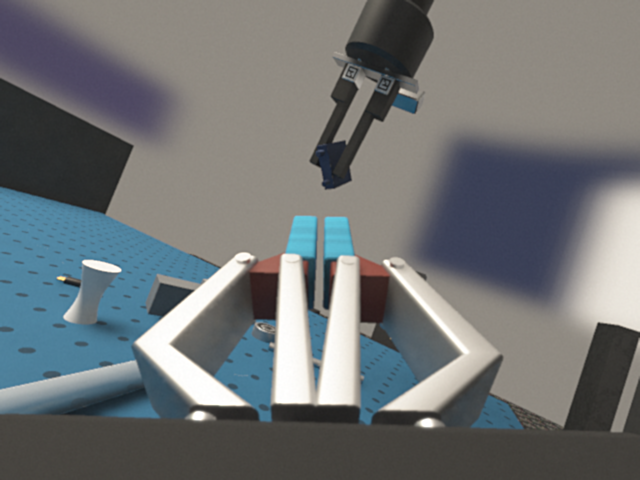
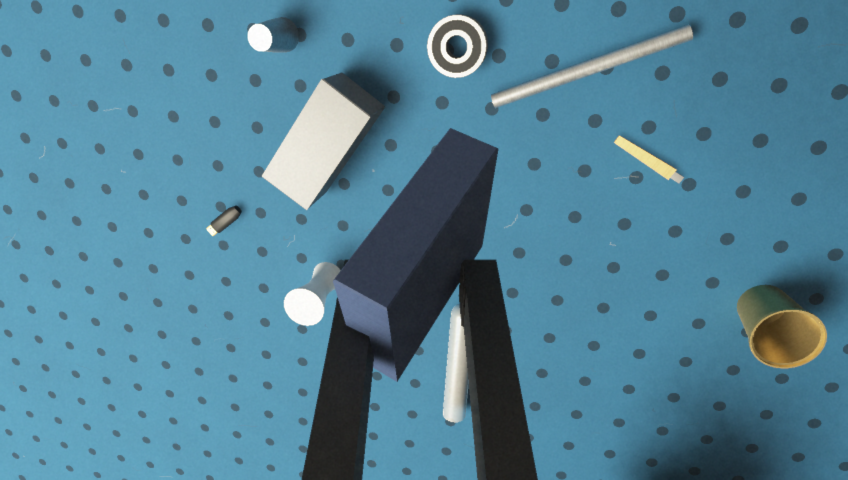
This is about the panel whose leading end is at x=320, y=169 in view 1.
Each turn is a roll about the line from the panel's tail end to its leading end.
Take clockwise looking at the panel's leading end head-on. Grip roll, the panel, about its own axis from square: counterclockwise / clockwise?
counterclockwise
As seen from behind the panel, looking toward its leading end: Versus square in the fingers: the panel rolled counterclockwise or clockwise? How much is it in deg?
30.6° clockwise
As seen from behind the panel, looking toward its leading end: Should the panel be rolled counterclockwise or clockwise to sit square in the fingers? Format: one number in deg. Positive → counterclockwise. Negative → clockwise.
30.6
